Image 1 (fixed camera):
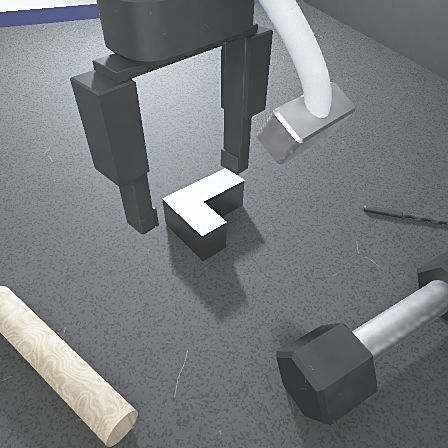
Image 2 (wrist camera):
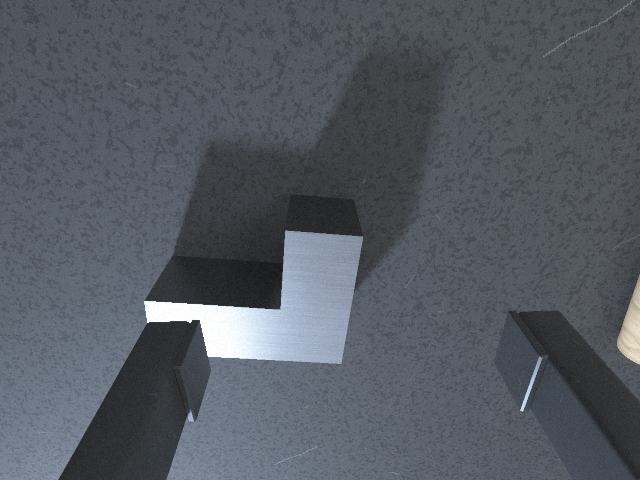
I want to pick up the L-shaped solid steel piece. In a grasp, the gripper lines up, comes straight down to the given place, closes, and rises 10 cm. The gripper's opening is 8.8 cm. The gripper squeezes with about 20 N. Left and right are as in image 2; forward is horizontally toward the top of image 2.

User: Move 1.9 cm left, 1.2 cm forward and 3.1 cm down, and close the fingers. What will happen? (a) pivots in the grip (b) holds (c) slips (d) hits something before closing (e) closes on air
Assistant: e
